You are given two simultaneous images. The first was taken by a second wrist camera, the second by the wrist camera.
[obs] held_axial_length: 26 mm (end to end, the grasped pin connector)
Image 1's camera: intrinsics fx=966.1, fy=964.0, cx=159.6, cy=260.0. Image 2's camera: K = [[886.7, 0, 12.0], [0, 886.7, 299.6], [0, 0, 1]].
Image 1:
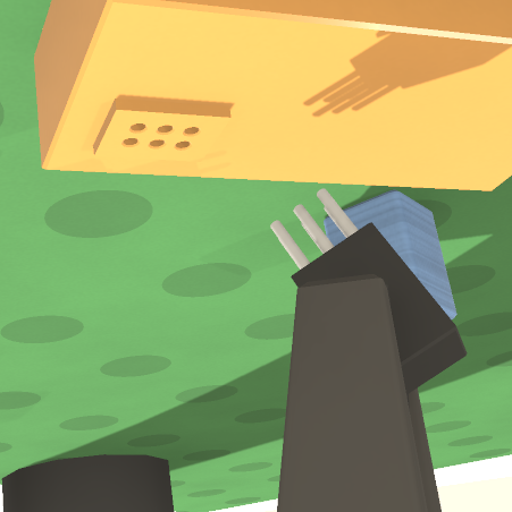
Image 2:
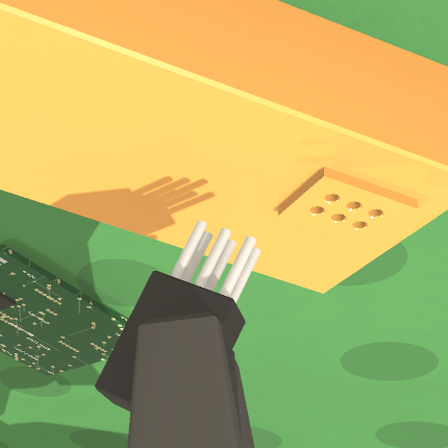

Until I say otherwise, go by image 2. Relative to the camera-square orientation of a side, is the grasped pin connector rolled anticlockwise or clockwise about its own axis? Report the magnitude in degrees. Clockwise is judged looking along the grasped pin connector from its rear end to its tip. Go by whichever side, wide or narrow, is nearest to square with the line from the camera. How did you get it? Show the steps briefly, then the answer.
Across its tip, its midline runs from (202, 227) to (257, 245)
Square to the camera, that would run from (201, 223) to (257, 248)
So it's rolled about 21° anticlockwise
So: anticlockwise, 21°
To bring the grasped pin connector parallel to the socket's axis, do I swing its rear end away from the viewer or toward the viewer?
toward
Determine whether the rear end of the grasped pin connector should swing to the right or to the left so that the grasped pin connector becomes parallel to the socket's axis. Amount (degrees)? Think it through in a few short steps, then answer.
Tip at (229, 236)
10 mm back along its center line: (196, 302)
If it were straight, that would be at (225, 302)
The difference has a component of 29.9 px to the left
At about 7.95 px/mm, that's 29.9 / 7.95 = 3.8 mm
Its rear end leans asin(3.8 / 10) = 22° that way, so its tip points to the right
So: right, 22°
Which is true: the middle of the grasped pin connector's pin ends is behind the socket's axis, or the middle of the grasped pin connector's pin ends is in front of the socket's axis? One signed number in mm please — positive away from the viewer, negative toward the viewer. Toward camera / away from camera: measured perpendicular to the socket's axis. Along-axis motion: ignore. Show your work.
Image 2: tip at (229, 236), socket at (345, 212)
Image 1: tip at (302, 215), socket at (161, 137)
Let g be the gap along the axis, d the offset away from image 2's camera, and s the offset to the right in image 2
s ≈ -15.1 mm
In image 2 it looks 2.5 mm out along the axis: 0.82 g + 0.56 d + 0.04 s = 2.5
In image 1 it looks 12.1 mm out along the axis: 0.87 g - 0.49 d + 0.09 s = 12.1
Solving: g = 10.2 mm, d = -9.4 mm
So: -9.4
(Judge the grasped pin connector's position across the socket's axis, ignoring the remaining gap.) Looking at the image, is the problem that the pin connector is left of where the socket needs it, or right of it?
It's left of it.
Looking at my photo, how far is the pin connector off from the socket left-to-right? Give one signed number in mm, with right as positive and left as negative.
-15.1 mm
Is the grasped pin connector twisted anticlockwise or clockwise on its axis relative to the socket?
anticlockwise
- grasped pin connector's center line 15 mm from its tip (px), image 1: (365, 299)
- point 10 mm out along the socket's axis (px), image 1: (170, 208)
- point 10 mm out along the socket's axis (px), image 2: (346, 273)
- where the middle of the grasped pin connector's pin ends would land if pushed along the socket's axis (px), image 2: (233, 173)
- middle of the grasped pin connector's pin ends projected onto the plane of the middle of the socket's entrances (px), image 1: (289, 145)
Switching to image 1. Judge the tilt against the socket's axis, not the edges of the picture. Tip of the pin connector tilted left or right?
Left
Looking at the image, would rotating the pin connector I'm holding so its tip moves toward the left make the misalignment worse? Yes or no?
Yes
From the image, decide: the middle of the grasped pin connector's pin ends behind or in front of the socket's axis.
behind
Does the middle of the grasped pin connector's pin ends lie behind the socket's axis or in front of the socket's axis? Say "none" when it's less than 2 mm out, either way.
behind
